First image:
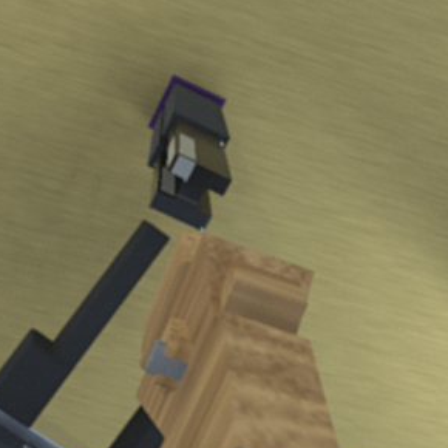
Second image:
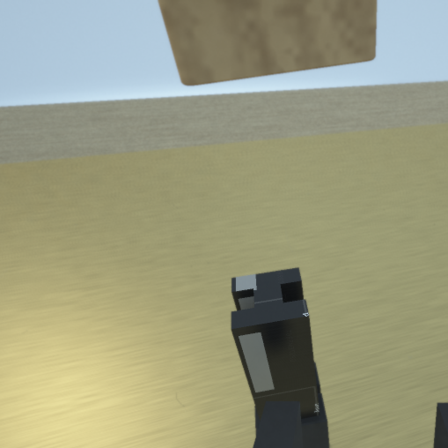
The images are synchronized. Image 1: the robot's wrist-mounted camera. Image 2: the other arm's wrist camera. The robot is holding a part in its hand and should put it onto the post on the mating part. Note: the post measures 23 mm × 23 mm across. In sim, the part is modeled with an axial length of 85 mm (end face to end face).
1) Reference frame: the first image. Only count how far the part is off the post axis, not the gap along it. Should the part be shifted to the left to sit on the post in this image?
Yes
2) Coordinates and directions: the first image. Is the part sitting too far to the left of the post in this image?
No
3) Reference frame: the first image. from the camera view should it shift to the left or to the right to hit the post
to the left
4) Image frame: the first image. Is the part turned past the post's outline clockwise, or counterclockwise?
counterclockwise
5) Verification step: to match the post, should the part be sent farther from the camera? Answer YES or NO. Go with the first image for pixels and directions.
NO
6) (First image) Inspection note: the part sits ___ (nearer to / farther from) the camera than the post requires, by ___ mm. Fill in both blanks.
Farther from, 8.3 mm
